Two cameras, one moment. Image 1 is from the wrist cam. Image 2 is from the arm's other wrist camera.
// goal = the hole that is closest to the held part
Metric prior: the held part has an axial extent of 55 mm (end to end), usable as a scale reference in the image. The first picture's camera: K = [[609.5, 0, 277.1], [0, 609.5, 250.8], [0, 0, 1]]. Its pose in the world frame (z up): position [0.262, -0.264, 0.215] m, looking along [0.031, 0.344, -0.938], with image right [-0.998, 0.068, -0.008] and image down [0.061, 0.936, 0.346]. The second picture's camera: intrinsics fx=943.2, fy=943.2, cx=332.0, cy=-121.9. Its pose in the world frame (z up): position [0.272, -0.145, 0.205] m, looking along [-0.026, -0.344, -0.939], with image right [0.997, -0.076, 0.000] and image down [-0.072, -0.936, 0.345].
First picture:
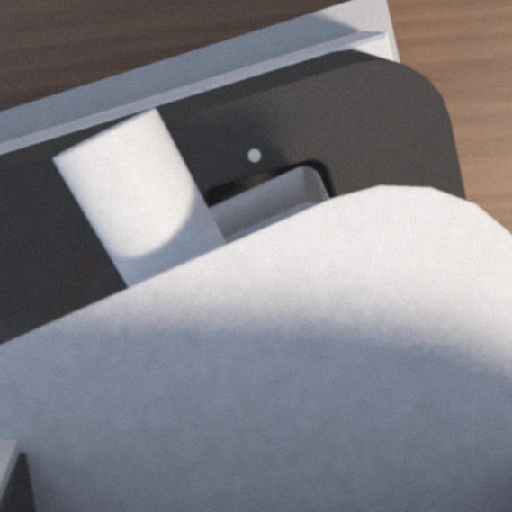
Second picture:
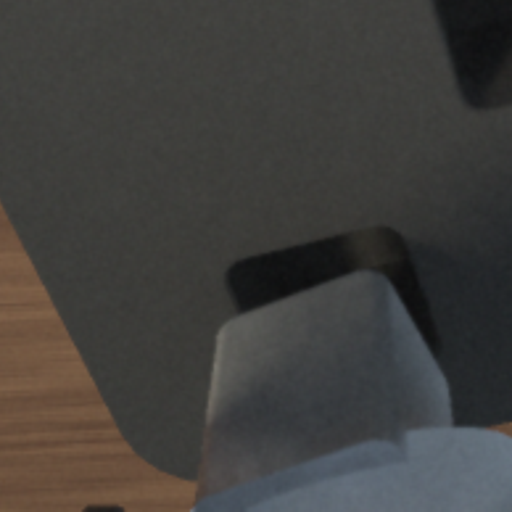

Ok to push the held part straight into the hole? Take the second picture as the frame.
Not yet. Roll the held part 8 degrees clockwise, as seen from its rear end. Then slide it straight in.

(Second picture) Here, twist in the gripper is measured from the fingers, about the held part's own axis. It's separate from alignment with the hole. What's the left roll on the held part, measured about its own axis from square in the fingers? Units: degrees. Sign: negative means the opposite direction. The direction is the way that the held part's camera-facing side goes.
+25
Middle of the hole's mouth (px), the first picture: (278, 233)
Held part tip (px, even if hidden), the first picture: (279, 244)
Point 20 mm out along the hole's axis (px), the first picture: (278, 279)
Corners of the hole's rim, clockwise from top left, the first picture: (198, 192), (323, 155), (355, 272), (238, 304)
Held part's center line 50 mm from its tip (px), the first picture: (276, 445)
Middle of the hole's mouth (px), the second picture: (335, 314)
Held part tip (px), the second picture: (334, 354)
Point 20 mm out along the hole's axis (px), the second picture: (335, 472)
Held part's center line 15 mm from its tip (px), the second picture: (334, 480)
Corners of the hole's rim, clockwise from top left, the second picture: (220, 266), (397, 223), (444, 359), (277, 398)
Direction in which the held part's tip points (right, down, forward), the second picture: [0.00, -0.35, 0.94]
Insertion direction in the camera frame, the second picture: [0.00, -0.35, 0.94]
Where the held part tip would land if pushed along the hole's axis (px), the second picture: (334, 315)
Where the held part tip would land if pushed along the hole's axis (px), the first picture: (279, 232)
